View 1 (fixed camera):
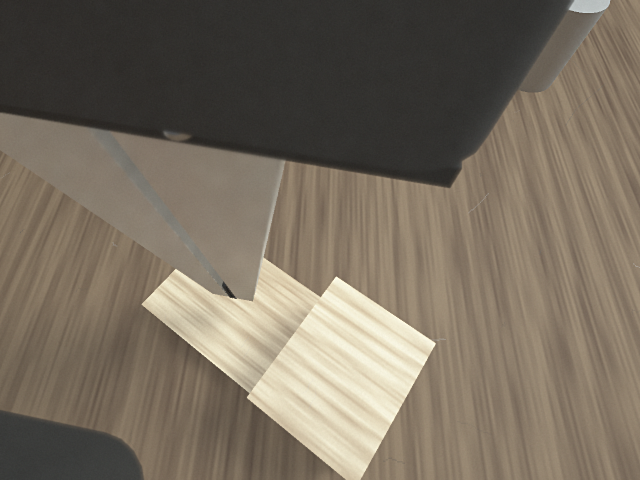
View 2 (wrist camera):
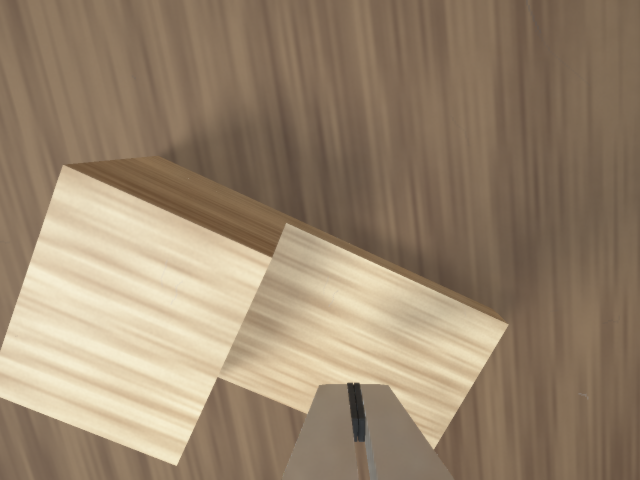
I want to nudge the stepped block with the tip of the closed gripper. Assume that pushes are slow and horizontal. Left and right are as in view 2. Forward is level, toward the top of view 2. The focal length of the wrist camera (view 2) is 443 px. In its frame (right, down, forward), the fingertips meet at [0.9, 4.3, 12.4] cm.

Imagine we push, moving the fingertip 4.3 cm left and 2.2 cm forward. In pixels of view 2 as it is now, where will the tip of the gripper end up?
[193, 320]

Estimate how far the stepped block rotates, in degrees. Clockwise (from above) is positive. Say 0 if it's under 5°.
0
